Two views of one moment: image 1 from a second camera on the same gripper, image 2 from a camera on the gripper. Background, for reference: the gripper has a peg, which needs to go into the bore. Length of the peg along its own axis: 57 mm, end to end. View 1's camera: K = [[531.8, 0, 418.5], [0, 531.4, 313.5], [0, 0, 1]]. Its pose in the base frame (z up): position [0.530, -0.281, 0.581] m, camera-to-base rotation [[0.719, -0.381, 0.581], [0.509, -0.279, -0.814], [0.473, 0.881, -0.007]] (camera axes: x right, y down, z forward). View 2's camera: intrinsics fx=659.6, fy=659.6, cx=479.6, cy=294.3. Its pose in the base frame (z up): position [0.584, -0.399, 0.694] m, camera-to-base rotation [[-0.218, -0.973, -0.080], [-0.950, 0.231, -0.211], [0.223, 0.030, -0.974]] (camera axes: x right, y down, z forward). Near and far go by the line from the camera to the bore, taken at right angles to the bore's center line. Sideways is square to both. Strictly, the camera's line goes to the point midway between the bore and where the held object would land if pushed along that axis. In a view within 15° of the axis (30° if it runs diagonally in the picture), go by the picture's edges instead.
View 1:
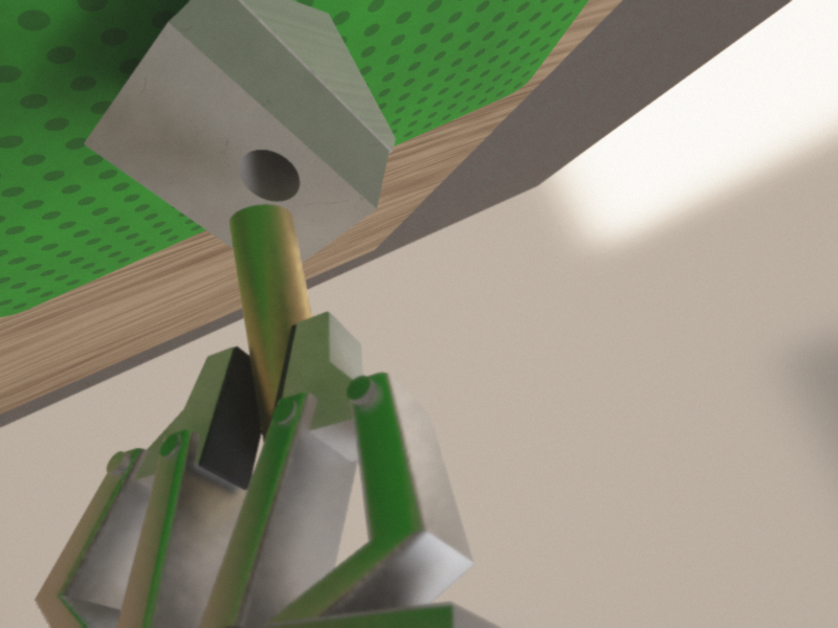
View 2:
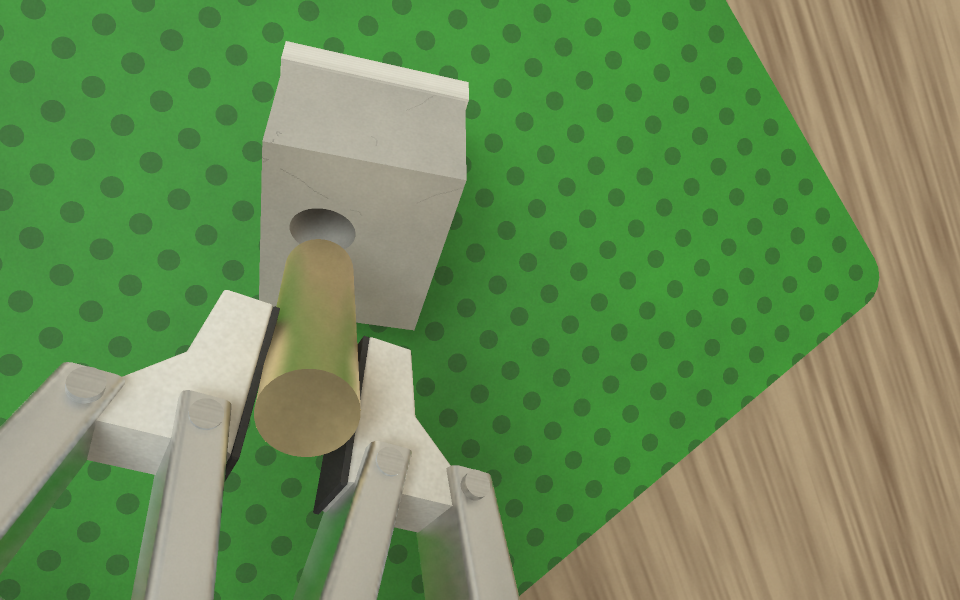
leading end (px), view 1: (261, 220)
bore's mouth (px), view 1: (269, 176)
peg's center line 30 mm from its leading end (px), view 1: (282, 339)
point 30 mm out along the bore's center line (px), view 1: (232, 256)
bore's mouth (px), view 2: (322, 231)
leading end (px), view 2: (319, 270)
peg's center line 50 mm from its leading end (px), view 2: (310, 387)
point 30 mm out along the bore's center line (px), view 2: (305, 336)
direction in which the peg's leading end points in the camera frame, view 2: [-0.19, -0.39, 0.90]
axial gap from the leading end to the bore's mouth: 14.3 mm
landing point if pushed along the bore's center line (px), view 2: (327, 223)
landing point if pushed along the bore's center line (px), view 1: (277, 185)
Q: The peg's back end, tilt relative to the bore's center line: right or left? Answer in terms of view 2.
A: right
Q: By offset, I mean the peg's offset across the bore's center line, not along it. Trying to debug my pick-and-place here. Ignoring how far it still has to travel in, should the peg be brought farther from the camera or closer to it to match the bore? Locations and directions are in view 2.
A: Farther
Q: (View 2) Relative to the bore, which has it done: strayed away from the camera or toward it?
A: toward
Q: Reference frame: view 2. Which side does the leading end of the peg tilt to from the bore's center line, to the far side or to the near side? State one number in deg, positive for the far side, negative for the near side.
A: 30
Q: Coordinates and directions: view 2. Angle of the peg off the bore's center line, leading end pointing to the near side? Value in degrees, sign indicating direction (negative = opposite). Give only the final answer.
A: -30
